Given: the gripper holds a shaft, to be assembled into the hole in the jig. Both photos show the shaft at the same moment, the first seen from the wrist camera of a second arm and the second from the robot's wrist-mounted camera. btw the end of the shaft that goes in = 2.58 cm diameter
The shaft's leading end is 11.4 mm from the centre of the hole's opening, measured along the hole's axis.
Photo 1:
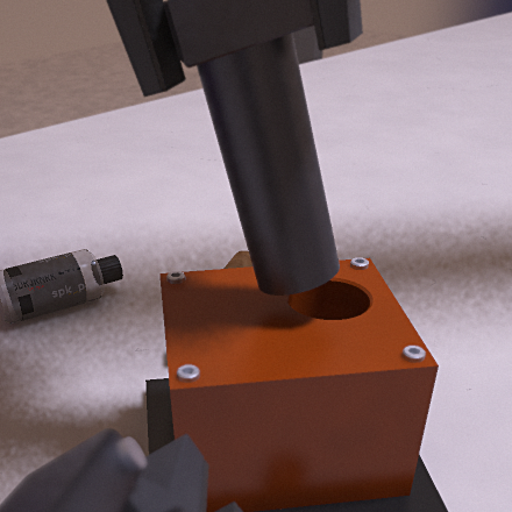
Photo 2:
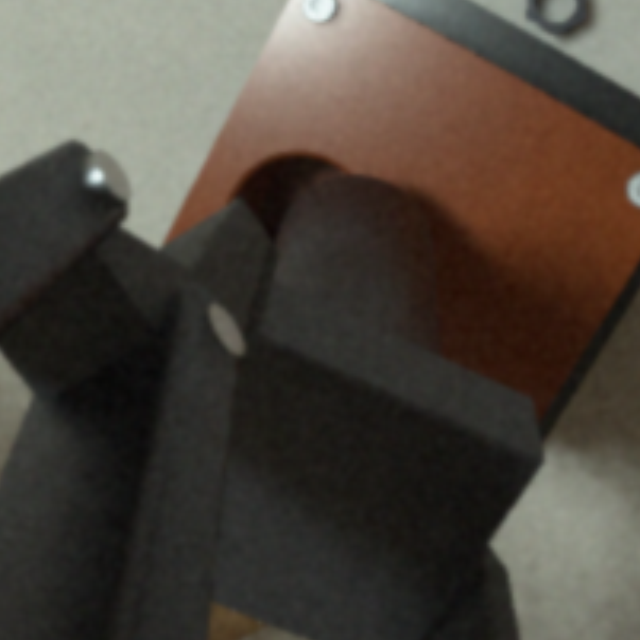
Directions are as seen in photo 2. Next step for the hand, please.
Tilt the shaft's rear end 9 deg left and 13 deg toward the top of the picture, pivoting on its tip. Shift the shaft 12.6 mm left and 1.6 mm toward the top of the picture. Then push it straight in.
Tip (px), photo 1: (298, 275)
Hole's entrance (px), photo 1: (329, 297)
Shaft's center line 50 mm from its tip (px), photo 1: (257, 106)
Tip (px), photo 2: (355, 248)
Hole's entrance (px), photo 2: (298, 229)
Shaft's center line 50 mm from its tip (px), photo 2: (341, 388)
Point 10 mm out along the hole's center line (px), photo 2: (284, 236)
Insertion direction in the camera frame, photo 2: [0.16, -0.17, 0.97]
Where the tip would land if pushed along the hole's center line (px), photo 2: (367, 239)
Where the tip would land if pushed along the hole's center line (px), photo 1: (296, 307)
